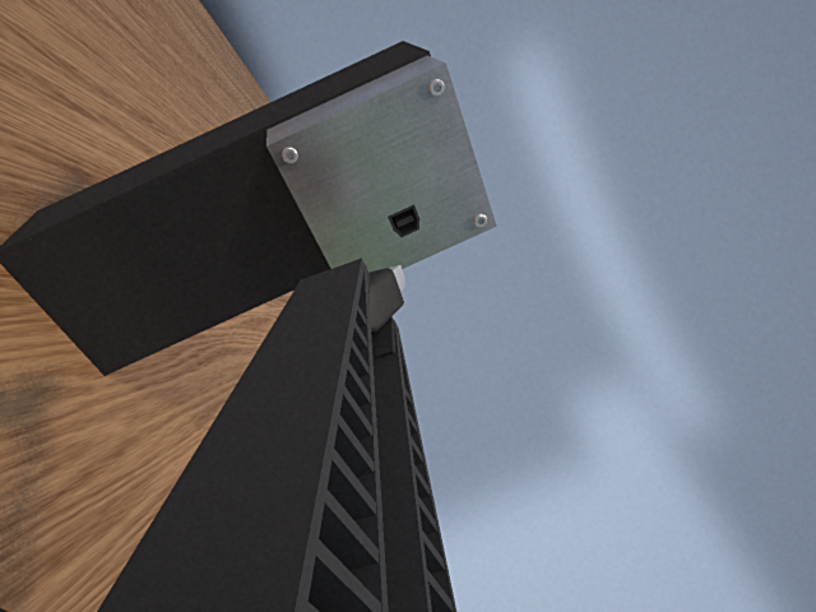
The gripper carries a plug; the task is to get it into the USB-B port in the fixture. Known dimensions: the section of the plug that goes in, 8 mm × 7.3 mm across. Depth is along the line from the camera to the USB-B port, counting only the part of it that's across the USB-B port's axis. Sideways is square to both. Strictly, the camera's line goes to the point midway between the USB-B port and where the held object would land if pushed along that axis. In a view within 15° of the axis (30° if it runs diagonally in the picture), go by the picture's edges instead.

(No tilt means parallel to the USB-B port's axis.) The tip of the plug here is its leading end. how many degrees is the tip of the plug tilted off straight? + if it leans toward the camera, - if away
-21°
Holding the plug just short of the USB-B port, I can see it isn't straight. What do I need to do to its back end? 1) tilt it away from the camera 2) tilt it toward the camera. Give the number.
1
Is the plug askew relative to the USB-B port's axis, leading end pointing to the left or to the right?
right
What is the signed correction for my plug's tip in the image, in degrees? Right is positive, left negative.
-27°
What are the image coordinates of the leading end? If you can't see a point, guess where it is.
(393, 278)
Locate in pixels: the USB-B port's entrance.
(405, 222)
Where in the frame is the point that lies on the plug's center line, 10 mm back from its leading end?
(380, 289)
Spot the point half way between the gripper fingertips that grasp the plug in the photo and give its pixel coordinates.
(351, 305)
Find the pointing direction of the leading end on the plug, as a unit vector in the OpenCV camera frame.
[0.37, -0.38, 0.85]
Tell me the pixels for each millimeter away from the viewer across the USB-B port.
2.5
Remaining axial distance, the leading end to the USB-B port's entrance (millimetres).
37.8 mm
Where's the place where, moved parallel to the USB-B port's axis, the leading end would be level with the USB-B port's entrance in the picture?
(374, 233)
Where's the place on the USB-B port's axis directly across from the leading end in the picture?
(430, 265)
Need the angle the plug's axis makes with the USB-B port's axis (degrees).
34
